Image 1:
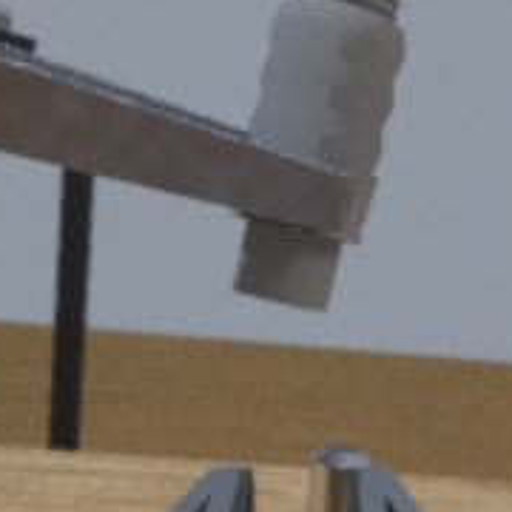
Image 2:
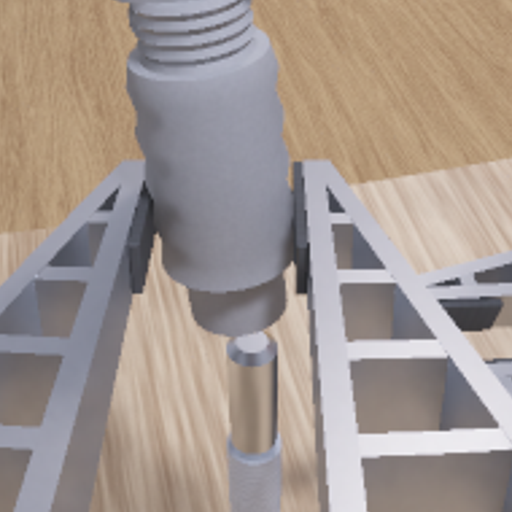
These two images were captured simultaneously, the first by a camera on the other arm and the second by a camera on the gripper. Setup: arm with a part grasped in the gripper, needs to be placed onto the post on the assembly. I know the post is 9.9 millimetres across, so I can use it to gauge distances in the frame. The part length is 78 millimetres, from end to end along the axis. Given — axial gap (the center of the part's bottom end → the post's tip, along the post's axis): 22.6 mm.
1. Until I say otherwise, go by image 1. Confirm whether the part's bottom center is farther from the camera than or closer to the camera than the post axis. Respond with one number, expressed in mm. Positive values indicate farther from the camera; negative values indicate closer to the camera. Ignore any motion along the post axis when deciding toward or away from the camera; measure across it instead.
3.5
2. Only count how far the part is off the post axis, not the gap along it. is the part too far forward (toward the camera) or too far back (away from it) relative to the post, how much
too far back, 3.5 mm
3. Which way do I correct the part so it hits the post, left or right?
right
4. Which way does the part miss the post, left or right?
left
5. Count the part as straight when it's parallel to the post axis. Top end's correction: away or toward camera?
toward
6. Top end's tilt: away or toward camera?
away
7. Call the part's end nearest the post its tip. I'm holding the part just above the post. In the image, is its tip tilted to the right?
No
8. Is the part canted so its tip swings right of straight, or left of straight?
Left
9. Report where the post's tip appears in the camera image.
[342, 448]
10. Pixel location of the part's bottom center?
[279, 300]
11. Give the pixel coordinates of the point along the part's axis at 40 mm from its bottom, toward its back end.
[335, 54]
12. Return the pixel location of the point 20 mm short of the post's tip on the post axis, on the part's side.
[354, 327]
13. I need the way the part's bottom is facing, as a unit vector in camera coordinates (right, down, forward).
[-0.23, 0.97, 0.07]
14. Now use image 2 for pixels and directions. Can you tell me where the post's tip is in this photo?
[252, 341]
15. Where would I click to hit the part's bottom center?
[239, 306]
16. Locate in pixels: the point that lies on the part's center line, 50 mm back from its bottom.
[193, 20]
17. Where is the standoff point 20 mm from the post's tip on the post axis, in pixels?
[250, 264]
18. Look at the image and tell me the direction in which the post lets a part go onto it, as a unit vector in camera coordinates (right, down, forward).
[0.00, 0.86, 0.50]
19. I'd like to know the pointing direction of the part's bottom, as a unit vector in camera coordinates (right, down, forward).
[0.11, 0.91, 0.40]
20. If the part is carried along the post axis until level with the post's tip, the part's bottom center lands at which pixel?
[242, 393]
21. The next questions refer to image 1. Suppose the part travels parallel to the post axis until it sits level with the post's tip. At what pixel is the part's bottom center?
[267, 436]
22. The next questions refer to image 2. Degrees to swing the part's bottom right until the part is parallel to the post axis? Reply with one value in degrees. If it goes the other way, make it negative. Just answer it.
-6.2
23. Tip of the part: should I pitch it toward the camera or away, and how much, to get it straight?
Away, 6.9°
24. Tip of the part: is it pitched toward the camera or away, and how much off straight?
Toward, 6.9°
